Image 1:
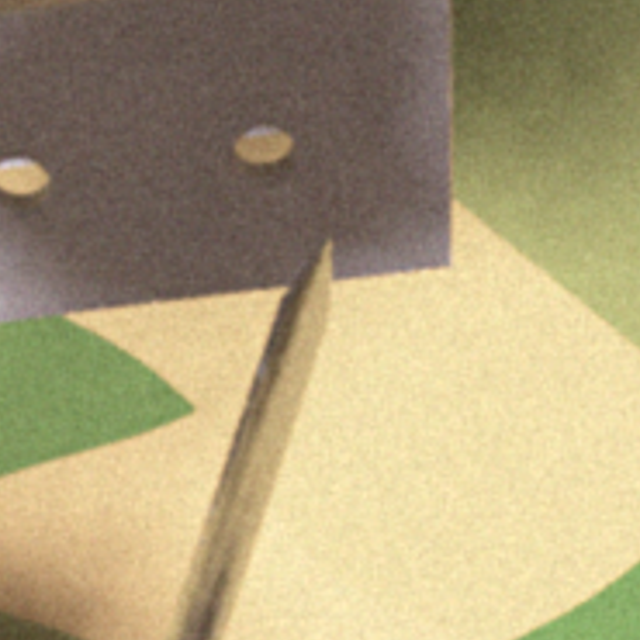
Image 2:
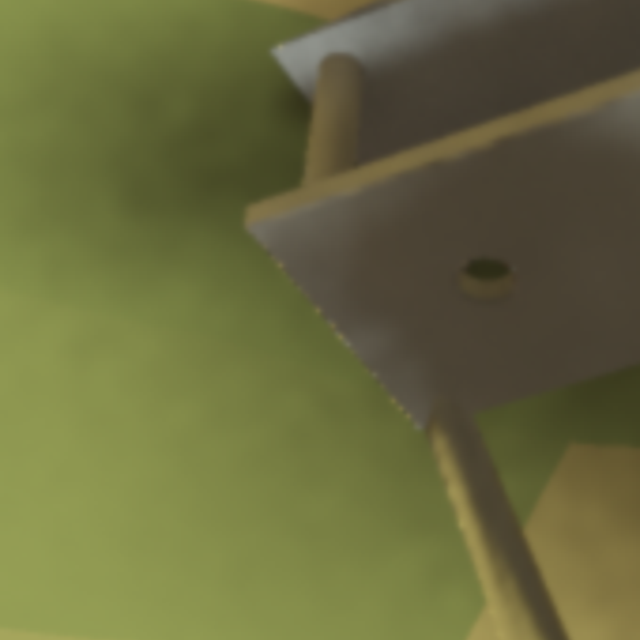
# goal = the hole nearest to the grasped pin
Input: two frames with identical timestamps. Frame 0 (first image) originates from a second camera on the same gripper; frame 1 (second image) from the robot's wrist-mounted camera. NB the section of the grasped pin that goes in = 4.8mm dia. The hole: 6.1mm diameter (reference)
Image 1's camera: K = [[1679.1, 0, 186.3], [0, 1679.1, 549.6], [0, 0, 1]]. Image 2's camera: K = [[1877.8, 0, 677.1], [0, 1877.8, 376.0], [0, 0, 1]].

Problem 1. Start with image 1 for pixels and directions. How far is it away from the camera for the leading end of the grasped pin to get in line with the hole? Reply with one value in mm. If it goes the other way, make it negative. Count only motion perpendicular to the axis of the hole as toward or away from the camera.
0.1
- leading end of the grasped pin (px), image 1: (327, 241)
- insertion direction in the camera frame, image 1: [-0.04, -0.76, 0.64]
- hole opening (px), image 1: (265, 157)
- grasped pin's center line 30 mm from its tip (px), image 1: (228, 535)
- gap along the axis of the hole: 13.7 mm
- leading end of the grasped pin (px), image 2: (439, 398)

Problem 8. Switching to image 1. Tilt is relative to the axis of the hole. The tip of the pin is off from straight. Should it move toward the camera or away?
away
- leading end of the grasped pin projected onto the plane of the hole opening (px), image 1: (314, 149)
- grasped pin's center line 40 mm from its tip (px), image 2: (517, 594)

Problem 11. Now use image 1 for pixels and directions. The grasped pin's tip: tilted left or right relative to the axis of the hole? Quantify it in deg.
right, 23°
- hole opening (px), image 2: (485, 282)

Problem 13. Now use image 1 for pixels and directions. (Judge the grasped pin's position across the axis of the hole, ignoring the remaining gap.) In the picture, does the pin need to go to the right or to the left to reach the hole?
It needs to go to the left.

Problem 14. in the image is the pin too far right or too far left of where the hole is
too far right
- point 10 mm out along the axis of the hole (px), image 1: (272, 223)
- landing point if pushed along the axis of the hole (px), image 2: (444, 296)
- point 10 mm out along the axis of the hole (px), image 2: (482, 355)
